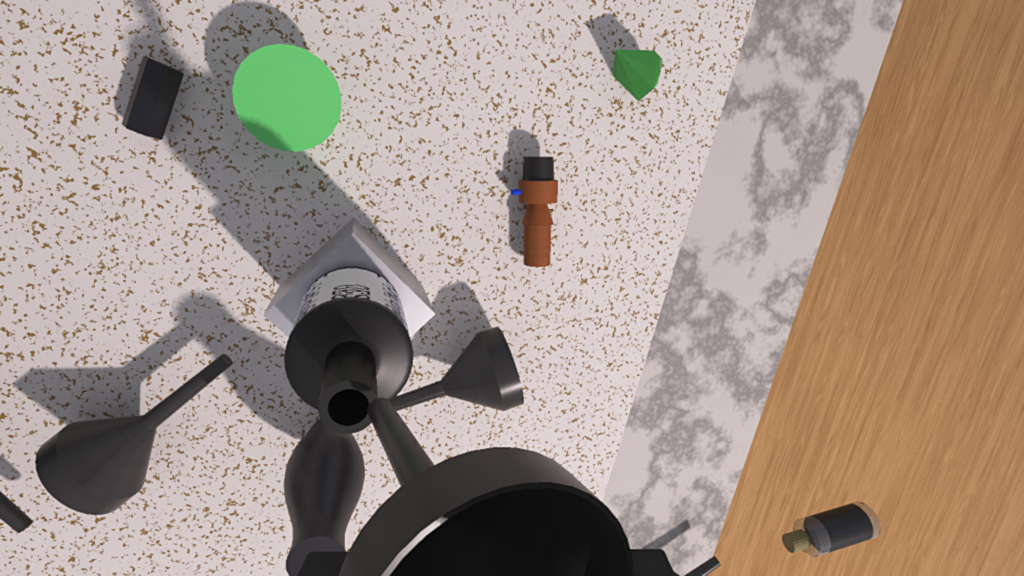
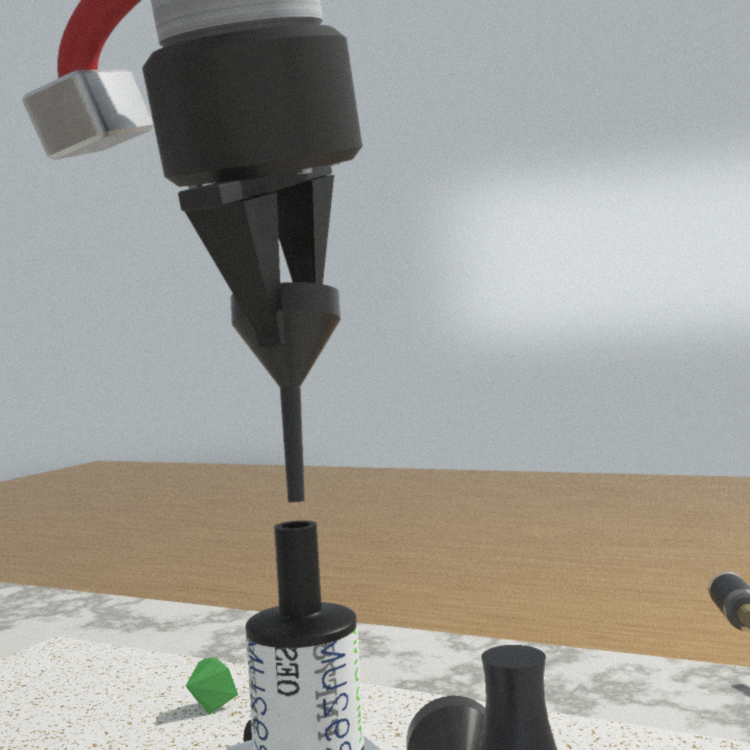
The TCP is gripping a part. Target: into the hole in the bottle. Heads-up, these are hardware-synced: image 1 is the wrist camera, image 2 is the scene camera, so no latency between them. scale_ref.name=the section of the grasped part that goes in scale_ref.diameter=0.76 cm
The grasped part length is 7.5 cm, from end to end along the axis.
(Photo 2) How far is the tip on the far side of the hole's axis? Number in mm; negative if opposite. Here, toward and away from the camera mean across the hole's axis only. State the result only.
7.7
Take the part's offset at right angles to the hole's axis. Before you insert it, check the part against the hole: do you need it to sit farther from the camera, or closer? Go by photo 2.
Closer
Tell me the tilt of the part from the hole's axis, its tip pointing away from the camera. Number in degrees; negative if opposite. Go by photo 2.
-10.7
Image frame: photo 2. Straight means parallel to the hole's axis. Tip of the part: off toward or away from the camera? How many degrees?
Toward, 10.7°
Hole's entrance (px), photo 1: (348, 407)
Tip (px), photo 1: (379, 409)
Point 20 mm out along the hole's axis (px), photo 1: (347, 448)
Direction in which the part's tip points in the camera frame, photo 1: [-0.42, -0.18, 0.89]
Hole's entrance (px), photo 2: (295, 525)
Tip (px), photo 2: (296, 502)
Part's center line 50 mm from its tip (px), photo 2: (288, 362)
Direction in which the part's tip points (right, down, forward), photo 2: [0.07, 0.99, -0.13]
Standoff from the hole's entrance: 6.5 mm
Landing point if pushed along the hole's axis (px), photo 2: (297, 520)
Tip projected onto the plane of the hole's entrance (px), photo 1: (378, 397)
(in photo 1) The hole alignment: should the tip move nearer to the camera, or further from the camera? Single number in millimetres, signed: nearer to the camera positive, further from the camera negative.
-2.1
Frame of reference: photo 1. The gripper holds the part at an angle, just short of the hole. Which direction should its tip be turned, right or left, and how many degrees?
Right, 10.0 degrees
